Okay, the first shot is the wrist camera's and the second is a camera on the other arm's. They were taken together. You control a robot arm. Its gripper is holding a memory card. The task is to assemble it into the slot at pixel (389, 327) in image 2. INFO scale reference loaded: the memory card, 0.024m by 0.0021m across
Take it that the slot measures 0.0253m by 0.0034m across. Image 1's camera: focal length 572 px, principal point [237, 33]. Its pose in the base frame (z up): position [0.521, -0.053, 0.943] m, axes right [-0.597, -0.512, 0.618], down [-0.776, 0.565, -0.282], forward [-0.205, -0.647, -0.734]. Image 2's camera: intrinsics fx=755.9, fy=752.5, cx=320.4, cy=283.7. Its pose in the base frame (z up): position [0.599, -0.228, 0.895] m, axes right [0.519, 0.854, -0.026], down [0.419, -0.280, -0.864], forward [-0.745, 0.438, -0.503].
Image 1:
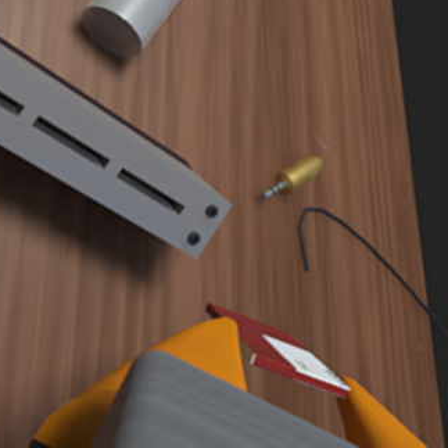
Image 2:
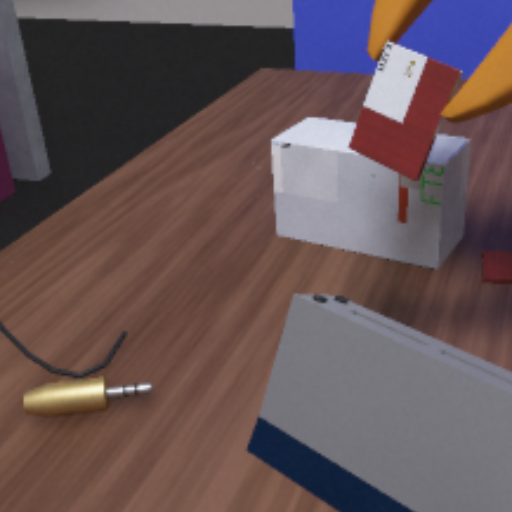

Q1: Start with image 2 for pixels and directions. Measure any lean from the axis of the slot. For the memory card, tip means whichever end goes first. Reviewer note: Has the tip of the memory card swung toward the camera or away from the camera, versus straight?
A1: The tip has swung 10.9° away from the camera.
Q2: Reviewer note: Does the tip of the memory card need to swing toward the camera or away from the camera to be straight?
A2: The tip needs to swing 10.9° toward the camera.
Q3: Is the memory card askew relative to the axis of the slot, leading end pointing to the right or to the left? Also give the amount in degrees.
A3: 4.8° left
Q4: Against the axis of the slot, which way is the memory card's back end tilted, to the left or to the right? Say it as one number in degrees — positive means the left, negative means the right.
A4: -4.8
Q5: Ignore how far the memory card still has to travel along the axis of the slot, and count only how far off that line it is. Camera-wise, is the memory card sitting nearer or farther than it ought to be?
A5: farther
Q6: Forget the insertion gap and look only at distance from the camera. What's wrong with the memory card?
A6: Too far from the camera.
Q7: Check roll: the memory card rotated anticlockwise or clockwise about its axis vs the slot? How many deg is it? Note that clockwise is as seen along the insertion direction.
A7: 8.5° anticlockwise
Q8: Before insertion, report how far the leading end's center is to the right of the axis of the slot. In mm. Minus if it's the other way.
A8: -15.0
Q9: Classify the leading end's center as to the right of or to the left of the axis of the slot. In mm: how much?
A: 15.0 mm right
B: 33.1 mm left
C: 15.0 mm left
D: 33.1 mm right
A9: C
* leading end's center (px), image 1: [246, 321]
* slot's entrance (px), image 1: [151, 192]
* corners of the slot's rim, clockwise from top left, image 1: [122, 167], [185, 206], [179, 215], [115, 176]
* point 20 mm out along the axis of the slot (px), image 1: [171, 216]
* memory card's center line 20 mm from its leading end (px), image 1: [278, 353]
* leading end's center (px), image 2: [382, 164]
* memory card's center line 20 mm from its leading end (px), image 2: [408, 97]
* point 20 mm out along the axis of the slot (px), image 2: [411, 257]
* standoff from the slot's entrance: 41.3 mm
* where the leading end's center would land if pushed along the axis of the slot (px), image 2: [342, 298]
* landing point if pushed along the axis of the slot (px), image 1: [191, 252]
